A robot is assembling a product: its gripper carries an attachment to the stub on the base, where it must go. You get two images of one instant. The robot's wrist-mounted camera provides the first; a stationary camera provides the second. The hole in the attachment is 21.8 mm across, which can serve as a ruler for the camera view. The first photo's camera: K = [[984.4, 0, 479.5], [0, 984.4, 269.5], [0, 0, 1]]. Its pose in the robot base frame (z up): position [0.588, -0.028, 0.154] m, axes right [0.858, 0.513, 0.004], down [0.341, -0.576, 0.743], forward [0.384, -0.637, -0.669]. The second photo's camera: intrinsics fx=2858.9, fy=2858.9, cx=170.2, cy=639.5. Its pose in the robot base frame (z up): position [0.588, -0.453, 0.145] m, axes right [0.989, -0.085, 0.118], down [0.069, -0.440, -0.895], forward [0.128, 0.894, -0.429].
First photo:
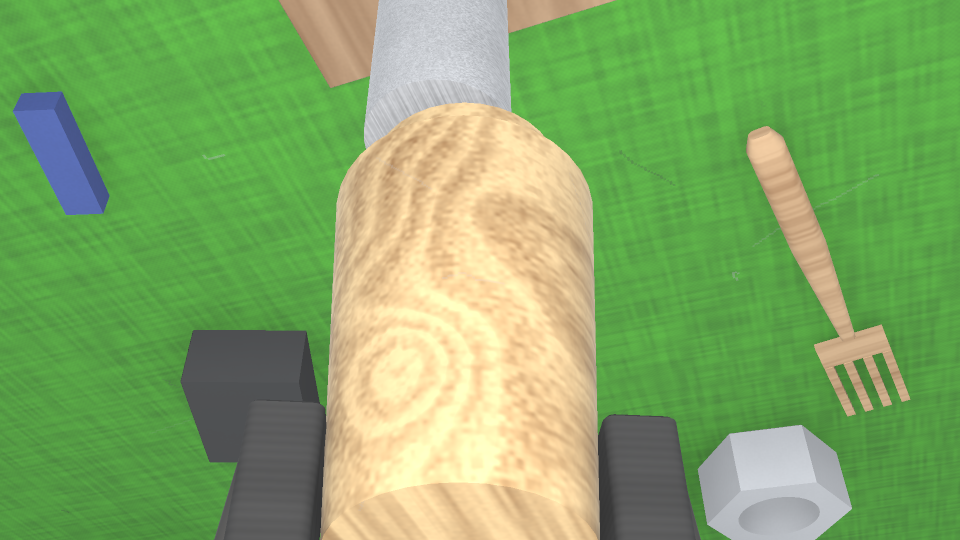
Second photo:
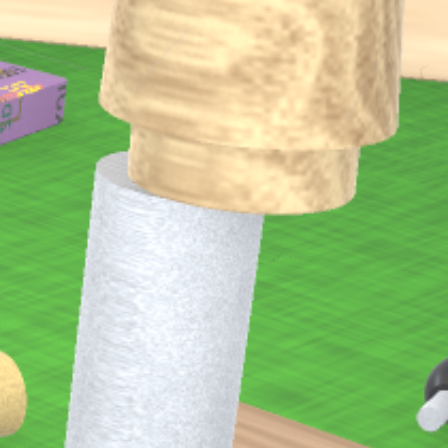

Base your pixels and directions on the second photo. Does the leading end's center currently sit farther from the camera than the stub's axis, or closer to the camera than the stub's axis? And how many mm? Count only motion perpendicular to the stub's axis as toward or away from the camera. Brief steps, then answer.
The second photo: leading end at [240, 183], stub at [182, 175]
The first photo: leading end at [465, 178], stub at [438, 139]
Let g be the gap along the axis, d the offset away from the second photo's camera, and s the offset to the right in the second photo
s ≈ 7.3 mm
In the second photo it looks -0.1 mm out along the axis: 0.96 g + 0.28 d = -0.1
In the first photo it looks 5.6 mm out along the axis: 0.65 g - 0.62 d + 0.44 s = 5.6
Solving: g = 0.8 mm, d = -3.0 mm
So: 3.0 mm closer
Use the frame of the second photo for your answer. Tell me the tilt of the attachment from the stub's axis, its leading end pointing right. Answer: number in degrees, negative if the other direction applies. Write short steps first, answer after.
Leading end at [240, 183]
20 mm back along its center line: [257, 21]
If it were straight, that would be at [262, 23]
The difference has a component of 5.2 px left
At about 8.33 px/mm, that's 5.2 / 8.33 = 0.6 mm
Its back end leans asin(0.6 / 20) = 2° that way, so its leading end points right
So: +2
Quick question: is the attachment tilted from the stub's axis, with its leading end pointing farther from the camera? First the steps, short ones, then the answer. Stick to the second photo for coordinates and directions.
Leading end at [240, 183]
20 mm back along its center line: [257, 21]
If it were straight, that would be at [262, 23]
The difference has a component of 1.4 px farther from the camera
At about 1.94 px/mm, that's 1.4 / 1.94 = 0.7 mm
Its back end leans asin(0.7 / 20) = 2° that way, so its leading end points closer to the camera
So: no
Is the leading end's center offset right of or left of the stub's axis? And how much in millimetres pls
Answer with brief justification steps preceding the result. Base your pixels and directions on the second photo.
Leading end at [240, 183], stub at [182, 175]
Gap along the axis ≈ 0.8 mm
Pushed straight on, it lands at [240, 190]
Its miss has a component of 59.5 px right
Scale that way ≈ 8.1 px/mm
Offset = 59.5 / 8.1 = 7.3 mm
So: 7.3 mm right
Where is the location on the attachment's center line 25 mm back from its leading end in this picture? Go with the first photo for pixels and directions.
[463, 301]
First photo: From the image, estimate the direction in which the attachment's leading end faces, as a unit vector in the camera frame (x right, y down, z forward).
[0.00, -0.71, 0.70]
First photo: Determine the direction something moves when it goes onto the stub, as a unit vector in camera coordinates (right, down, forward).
[0.00, -0.74, 0.67]
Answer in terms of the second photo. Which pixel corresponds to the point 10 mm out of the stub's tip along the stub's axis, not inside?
[191, 96]
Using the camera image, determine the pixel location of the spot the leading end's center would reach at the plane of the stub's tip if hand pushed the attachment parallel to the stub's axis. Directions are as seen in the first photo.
[465, 175]
